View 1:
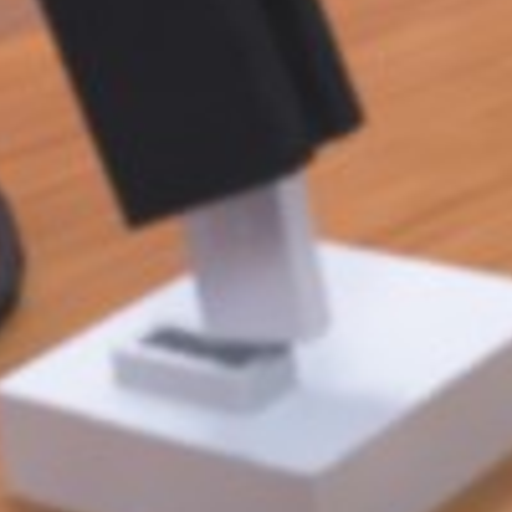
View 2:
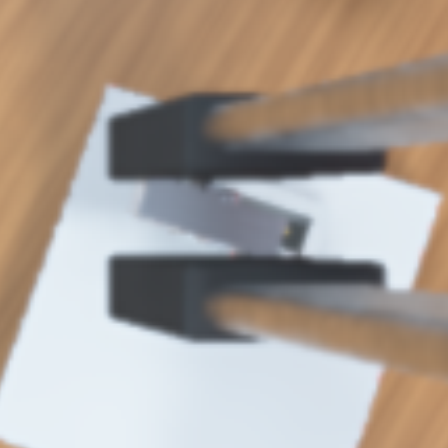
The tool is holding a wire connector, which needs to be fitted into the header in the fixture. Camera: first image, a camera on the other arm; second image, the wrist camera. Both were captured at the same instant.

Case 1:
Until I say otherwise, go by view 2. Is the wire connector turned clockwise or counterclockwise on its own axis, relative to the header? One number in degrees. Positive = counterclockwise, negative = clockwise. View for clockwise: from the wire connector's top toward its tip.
0
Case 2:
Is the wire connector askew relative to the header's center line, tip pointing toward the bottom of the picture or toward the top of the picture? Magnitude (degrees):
Up, 7°
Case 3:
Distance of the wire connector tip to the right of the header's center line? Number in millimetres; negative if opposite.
-8.4
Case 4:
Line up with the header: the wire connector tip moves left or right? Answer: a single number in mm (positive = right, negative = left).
8.4
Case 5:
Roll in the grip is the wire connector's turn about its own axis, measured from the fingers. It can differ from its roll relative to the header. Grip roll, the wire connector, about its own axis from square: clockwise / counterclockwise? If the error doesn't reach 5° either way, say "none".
Clockwise
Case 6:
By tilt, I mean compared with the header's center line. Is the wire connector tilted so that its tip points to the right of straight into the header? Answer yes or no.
no
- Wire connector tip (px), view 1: (270, 336)
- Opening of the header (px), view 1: (200, 346)
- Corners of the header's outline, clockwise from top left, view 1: (132, 342), (162, 325), (269, 350), (239, 368)
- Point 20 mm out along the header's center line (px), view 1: (177, 176)
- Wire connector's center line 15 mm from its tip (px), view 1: (242, 204)
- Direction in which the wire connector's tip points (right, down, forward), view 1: [0.16, 0.96, 0.25]
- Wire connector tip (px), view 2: (185, 217)
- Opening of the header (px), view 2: (249, 217)
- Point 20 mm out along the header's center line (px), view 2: (254, 197)
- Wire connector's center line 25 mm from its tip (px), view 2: (212, 217)
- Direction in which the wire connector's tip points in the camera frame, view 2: [-0.04, 0.00, 1.00]
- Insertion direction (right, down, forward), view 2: [0.10, 0.12, 0.99]
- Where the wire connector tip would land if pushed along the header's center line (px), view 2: (185, 218)
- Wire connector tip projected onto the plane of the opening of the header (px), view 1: (271, 349)
